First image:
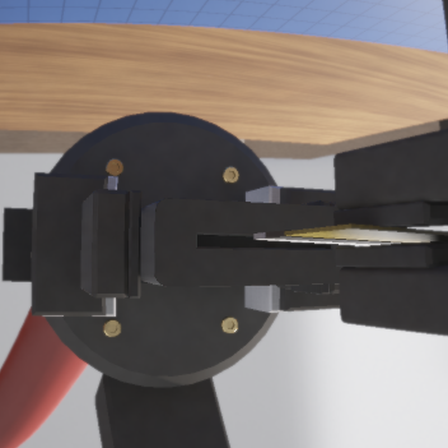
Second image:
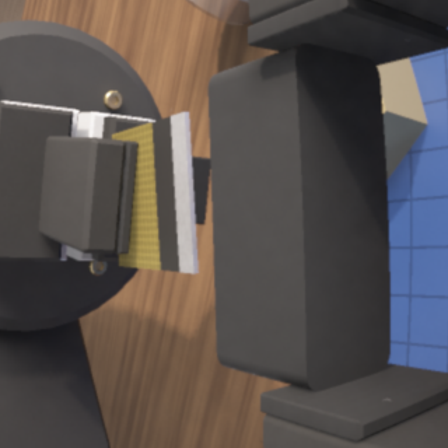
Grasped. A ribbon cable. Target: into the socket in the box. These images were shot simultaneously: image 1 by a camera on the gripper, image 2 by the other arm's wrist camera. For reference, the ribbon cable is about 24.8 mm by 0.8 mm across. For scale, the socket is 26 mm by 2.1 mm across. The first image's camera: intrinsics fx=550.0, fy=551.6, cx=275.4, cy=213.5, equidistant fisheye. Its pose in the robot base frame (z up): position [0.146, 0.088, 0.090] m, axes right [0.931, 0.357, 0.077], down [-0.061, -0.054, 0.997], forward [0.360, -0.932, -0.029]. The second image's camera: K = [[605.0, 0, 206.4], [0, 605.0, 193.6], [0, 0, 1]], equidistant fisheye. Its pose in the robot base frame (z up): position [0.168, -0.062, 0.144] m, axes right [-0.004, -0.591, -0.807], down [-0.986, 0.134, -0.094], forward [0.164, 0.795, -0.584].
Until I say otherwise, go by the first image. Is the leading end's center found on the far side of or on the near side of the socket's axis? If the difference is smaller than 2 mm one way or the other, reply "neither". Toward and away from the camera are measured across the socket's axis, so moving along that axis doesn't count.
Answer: Far side
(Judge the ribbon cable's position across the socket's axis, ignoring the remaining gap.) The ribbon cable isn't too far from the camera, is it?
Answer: Yes, it is.
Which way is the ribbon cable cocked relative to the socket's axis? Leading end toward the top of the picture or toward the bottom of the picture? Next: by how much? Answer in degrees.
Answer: 0°
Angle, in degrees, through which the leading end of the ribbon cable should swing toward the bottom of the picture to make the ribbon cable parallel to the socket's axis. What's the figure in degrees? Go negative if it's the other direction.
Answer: 0
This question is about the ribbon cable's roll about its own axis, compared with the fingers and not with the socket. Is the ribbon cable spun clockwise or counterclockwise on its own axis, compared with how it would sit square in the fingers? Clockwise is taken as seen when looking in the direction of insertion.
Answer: Clockwise
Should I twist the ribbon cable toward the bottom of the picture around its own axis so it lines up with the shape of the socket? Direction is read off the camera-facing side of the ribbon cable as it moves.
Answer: Yes
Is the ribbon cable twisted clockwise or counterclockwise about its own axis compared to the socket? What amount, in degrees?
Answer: Clockwise, 2°
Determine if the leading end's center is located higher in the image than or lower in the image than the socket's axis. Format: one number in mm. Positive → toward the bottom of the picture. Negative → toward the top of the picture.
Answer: 0.4
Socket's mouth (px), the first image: [268, 241]
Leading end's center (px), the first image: [327, 240]
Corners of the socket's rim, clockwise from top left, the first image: [198, 234], [331, 237], [331, 248], [197, 246]
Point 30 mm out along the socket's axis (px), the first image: [365, 235]
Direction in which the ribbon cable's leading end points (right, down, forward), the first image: [-0.43, 0.08, 0.90]
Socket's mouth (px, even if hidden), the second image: [258, 207]
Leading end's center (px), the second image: [191, 192]
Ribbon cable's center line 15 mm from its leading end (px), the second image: [143, 197]
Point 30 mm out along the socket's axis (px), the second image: [145, 214]
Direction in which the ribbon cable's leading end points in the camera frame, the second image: [0.57, -0.05, -0.82]
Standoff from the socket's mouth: 15.5 mm
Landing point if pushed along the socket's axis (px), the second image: [257, 185]
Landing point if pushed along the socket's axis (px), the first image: [283, 243]
